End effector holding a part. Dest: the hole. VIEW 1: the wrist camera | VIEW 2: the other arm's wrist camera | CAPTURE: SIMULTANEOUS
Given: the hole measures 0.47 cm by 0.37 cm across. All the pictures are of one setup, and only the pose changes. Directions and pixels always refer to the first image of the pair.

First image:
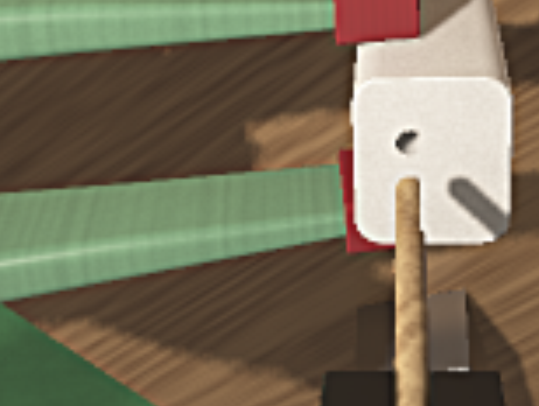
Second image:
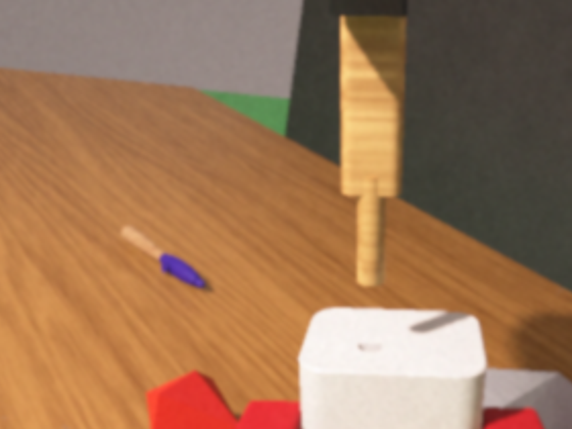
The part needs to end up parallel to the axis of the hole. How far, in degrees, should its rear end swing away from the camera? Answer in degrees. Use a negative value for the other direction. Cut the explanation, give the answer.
0.0
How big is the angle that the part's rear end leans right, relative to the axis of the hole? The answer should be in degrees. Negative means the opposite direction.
0.0
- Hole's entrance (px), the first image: (410, 142)

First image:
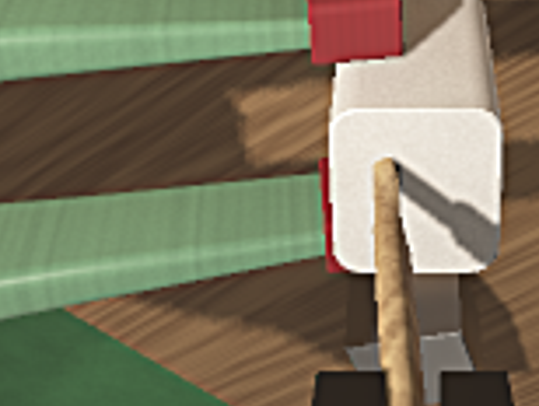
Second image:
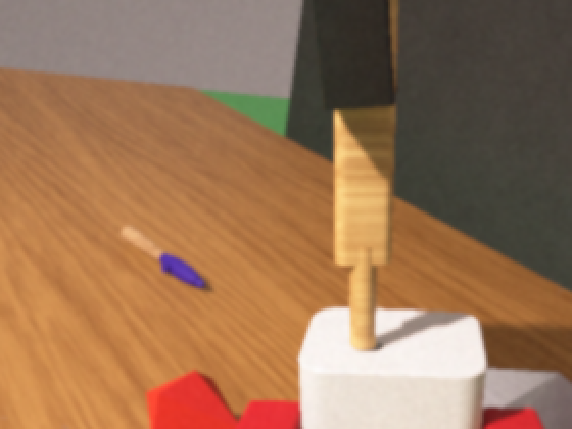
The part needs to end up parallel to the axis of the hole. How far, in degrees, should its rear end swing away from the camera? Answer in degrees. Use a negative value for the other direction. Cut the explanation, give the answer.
0.0
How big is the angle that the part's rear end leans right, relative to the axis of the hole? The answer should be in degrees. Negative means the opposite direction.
3.9
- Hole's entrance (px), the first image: (391, 174)

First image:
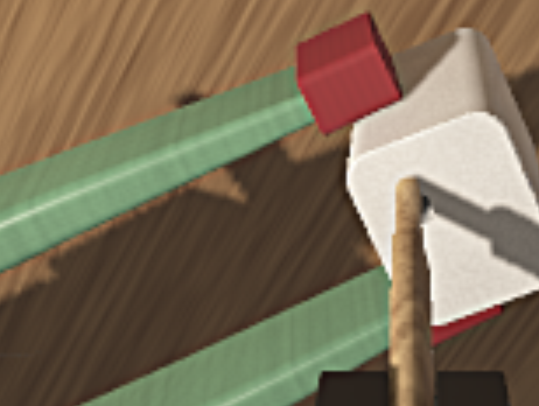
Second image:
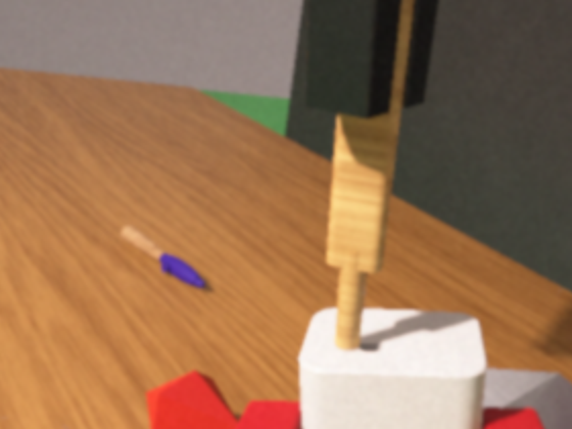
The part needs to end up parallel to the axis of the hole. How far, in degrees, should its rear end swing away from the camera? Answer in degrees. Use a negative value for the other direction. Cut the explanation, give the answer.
-5.7
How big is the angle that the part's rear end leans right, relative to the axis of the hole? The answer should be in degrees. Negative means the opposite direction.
0.4
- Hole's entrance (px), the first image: (423, 209)

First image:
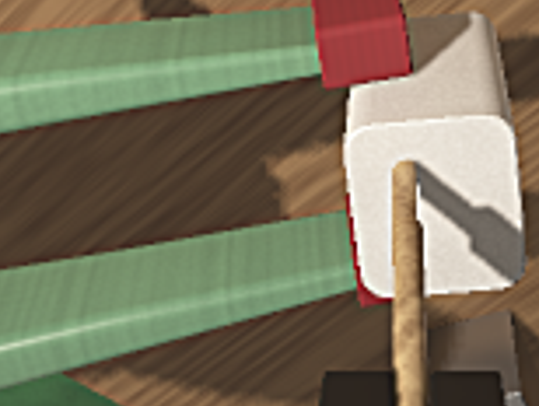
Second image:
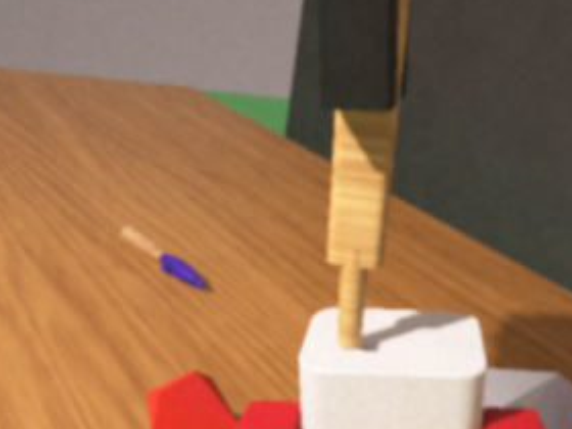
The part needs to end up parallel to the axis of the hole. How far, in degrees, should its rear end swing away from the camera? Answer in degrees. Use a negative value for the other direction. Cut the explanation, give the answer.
-4.4
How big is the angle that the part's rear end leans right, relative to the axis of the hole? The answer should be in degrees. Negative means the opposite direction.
0.6
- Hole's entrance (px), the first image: (410, 190)

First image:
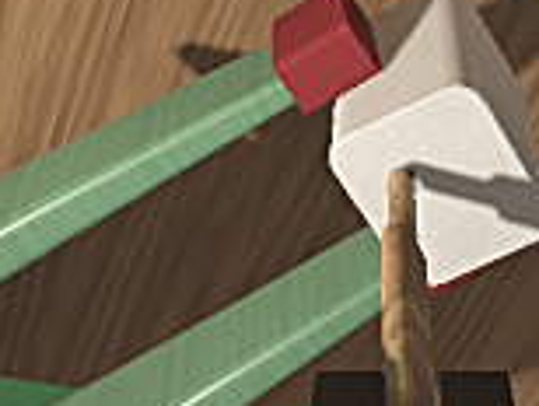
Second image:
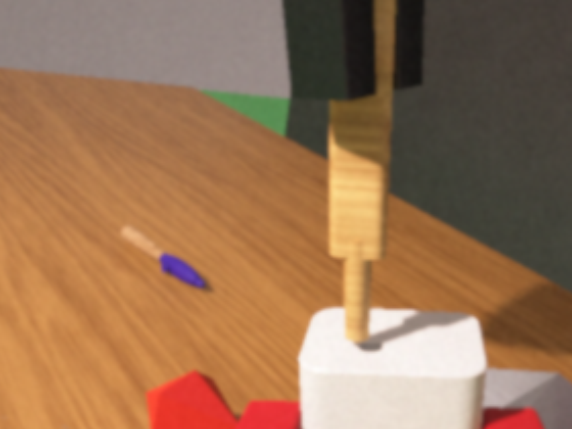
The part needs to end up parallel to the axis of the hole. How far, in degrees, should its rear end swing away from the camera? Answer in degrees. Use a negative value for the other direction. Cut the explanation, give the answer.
-0.8
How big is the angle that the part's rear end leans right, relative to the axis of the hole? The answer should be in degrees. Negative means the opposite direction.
0.4
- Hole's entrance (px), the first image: (410, 182)
